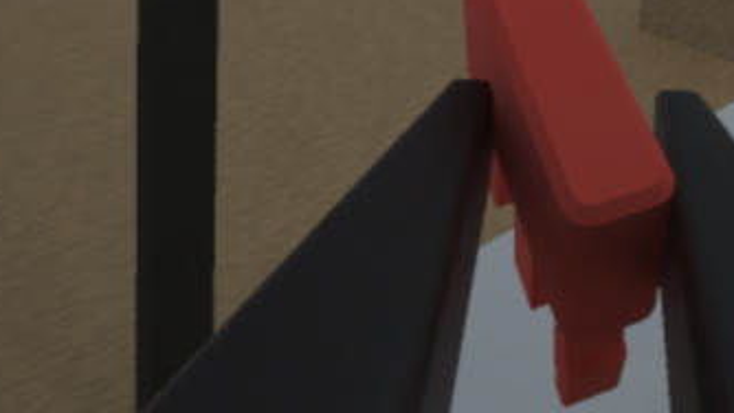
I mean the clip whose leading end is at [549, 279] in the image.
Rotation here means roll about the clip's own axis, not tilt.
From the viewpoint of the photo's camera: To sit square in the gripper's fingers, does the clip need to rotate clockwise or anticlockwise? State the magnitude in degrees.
Clockwise, 23°
